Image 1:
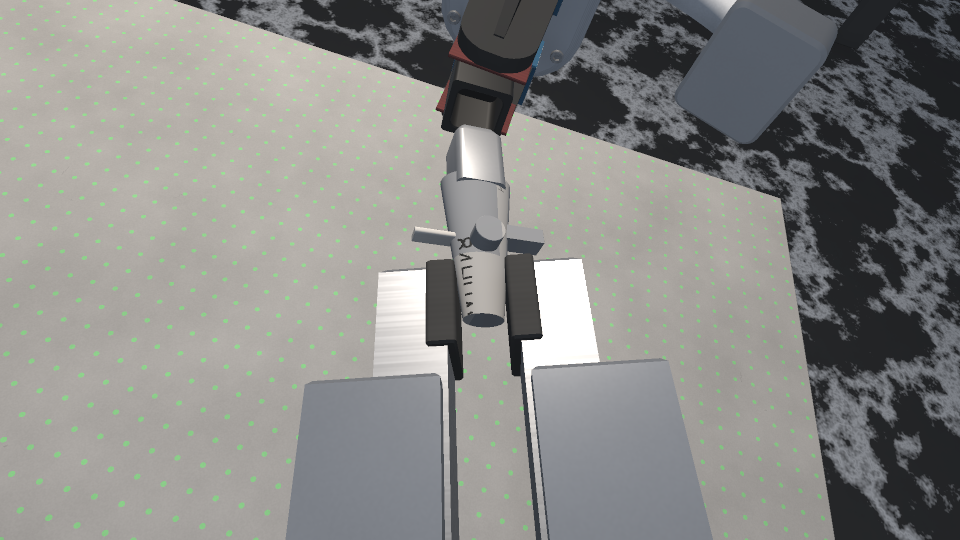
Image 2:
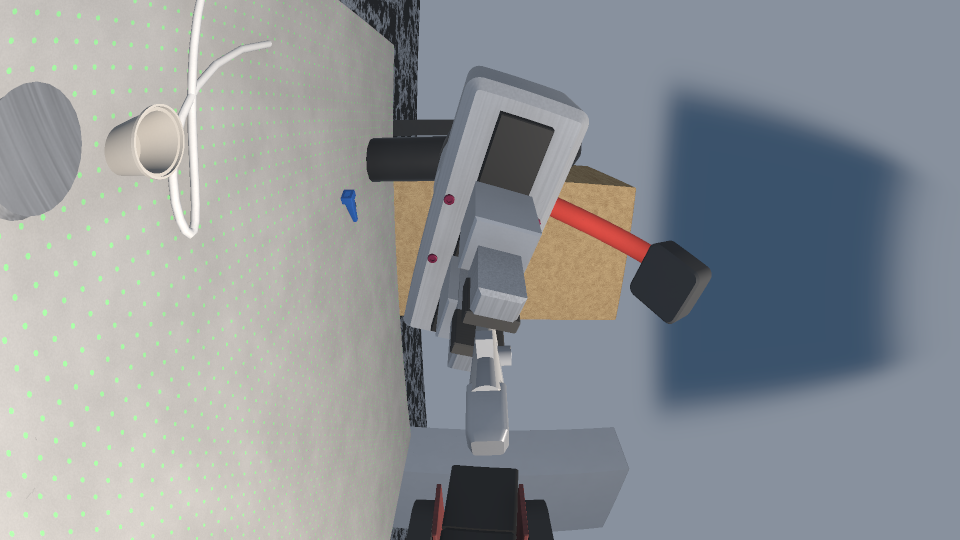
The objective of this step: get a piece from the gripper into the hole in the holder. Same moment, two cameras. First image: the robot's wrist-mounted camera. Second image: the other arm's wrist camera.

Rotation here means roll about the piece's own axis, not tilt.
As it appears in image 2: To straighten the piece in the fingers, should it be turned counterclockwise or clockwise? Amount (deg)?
20° clockwise

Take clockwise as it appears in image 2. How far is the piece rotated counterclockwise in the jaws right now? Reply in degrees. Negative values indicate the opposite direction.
20

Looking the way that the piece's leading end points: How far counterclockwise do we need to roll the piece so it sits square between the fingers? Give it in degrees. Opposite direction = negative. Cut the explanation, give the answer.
20

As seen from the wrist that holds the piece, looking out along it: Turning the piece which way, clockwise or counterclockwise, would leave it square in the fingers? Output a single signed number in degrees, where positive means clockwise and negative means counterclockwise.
-20

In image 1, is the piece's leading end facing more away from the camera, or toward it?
away
